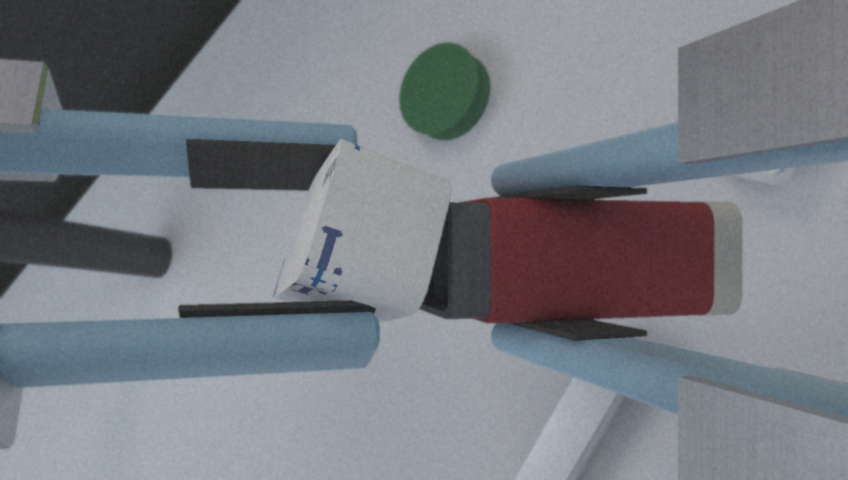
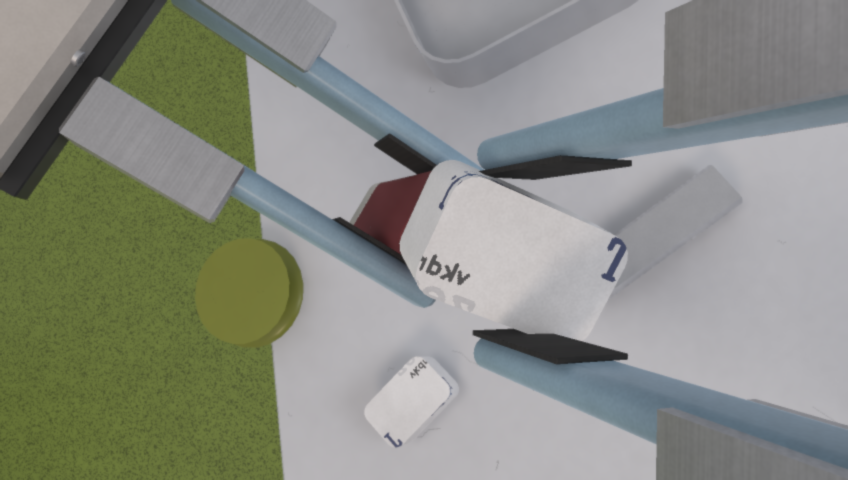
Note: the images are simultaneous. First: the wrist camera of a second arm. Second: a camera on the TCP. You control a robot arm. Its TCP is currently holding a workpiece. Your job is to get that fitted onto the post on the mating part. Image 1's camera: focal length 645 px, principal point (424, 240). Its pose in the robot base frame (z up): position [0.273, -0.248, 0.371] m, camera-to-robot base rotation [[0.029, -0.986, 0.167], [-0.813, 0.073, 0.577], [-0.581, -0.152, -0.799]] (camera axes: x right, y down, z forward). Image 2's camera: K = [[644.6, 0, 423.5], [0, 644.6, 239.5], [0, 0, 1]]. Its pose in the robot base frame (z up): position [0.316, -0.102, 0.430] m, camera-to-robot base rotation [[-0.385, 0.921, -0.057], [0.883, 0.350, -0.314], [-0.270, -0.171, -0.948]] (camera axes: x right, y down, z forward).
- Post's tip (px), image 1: (423, 258)
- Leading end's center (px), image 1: (403, 259)
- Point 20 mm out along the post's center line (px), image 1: (350, 259)
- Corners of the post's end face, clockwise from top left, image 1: (401, 210), (452, 201), (452, 321), (401, 302)
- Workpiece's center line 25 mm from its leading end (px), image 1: (312, 229)
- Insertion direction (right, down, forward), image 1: [0.96, 0.00, 0.28]
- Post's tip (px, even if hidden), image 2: (493, 244)
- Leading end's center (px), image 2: (494, 238)
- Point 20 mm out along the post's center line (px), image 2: (526, 245)
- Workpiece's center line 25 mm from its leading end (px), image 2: (522, 263)
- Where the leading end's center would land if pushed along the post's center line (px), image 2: (485, 238)
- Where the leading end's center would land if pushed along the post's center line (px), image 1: (427, 259)
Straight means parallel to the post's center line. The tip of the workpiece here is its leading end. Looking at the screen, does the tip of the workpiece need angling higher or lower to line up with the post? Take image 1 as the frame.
Higher
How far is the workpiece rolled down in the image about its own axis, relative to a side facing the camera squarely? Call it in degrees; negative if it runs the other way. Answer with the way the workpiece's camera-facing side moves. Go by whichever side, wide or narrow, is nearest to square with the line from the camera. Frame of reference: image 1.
-14
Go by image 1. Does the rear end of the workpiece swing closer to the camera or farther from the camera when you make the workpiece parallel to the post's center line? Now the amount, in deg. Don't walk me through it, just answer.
Farther, 1°
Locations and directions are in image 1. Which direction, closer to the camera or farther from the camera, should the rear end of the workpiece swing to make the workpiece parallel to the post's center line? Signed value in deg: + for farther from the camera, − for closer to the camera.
1
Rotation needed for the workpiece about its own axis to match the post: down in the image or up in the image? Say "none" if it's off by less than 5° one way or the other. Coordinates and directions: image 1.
Down
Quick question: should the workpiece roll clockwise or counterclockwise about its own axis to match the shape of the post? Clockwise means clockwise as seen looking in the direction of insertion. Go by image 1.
Clockwise
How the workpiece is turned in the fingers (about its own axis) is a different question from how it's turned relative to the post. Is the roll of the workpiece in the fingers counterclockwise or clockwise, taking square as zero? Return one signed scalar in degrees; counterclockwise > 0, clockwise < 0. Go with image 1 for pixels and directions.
-21
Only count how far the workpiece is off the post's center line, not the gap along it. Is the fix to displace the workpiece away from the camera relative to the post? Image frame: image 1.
Yes
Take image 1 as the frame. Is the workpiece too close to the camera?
Yes.
